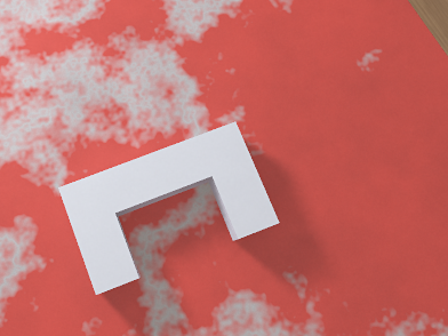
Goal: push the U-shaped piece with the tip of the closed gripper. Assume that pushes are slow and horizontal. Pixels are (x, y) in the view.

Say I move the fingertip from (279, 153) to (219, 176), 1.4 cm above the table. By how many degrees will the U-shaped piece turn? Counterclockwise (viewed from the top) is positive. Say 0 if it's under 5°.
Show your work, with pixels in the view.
In the view, it goes mostly left.
The center of mass is at (164, 197).
The push's line passes through the center of mass.
Pushing left, through the center of mass, slides it with almost no turn.
Answer: 0
